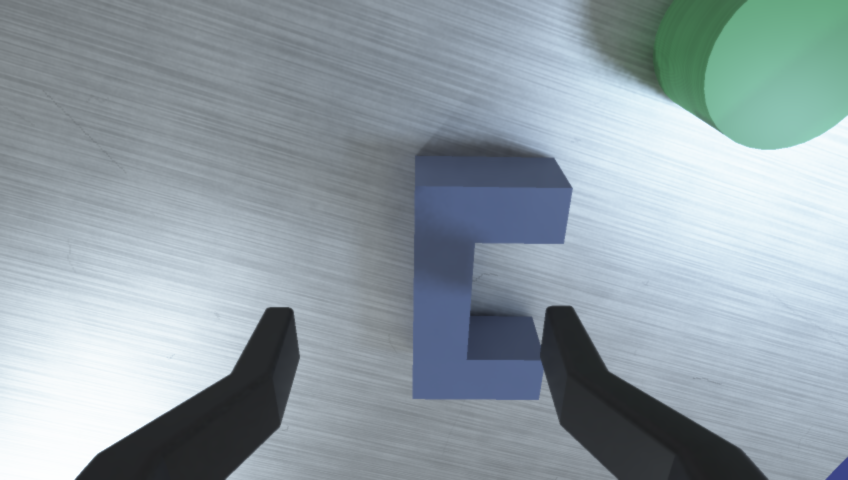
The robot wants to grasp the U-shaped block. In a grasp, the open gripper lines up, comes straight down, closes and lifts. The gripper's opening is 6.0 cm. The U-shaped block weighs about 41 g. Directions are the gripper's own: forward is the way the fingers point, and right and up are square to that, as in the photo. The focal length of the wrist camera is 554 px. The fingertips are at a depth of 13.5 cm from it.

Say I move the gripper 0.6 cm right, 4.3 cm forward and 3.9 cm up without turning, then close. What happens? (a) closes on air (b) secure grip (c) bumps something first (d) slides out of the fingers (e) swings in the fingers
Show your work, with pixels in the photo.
Open fingertips: [331, 127] and [546, 126]
Their height above the table: 0.4 cm
Way in: clear.
Between the pads: nothing. They close 0.2 cm to the side of it.
Answer: a
